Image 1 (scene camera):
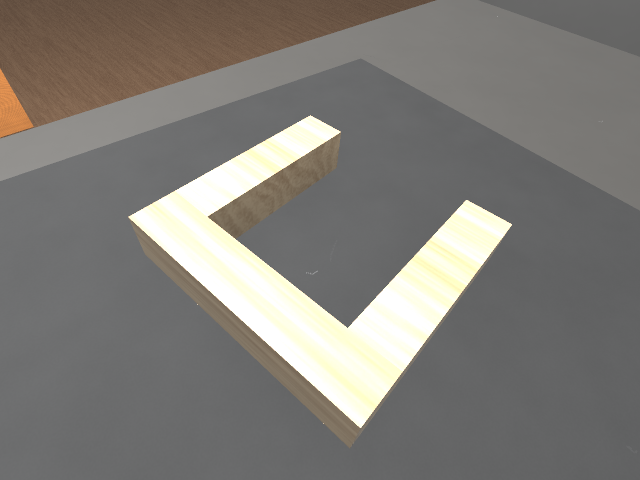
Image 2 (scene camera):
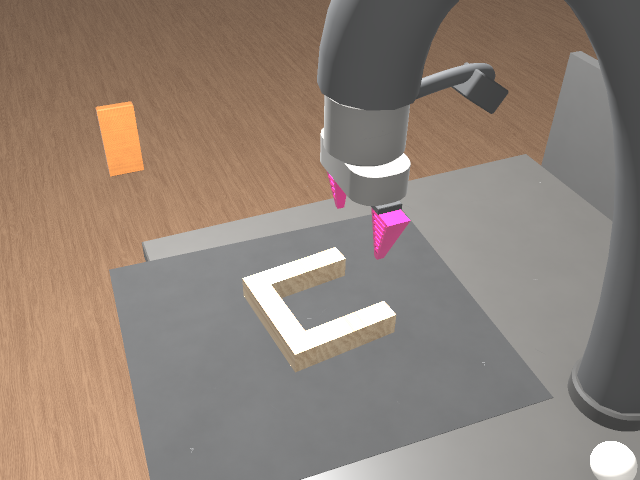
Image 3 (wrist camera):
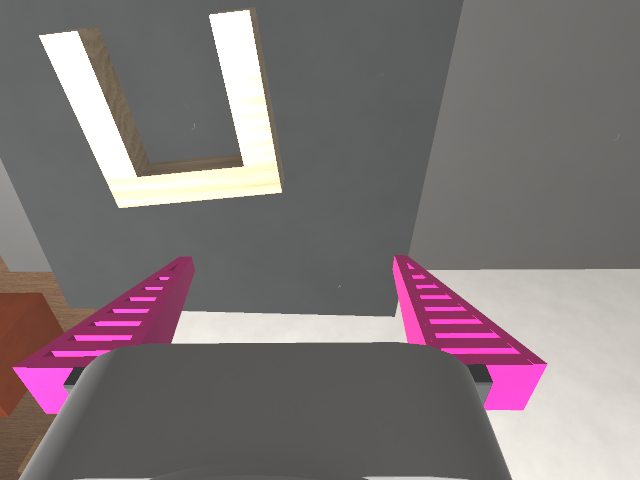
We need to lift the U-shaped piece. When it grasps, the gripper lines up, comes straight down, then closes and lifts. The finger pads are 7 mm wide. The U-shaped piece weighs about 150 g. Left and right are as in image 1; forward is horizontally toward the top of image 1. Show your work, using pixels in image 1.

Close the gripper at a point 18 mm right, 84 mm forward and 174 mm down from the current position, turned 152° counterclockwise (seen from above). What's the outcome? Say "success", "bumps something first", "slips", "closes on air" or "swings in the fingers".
Open fingertips: [441, 180] and [514, 281]
Their height above the table: 16 mm
Way in: clear.
The fingers overlap it by 12 mm from their tips.
They meet a corner or a slope.
That's too steep for friction to hold.
Answer: slips
